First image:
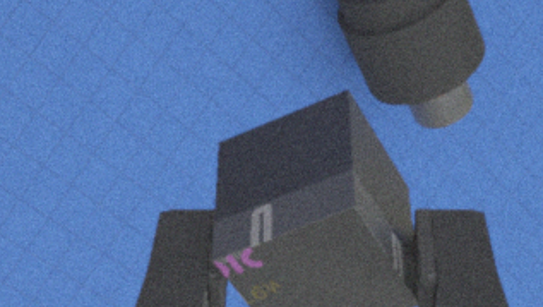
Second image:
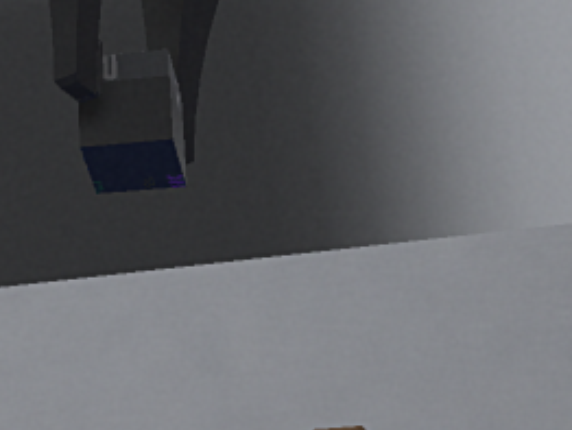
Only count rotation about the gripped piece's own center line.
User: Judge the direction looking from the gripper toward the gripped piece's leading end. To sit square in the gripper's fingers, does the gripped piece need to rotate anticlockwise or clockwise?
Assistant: clockwise

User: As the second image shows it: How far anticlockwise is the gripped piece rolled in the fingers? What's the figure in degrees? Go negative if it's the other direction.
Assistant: -26.7
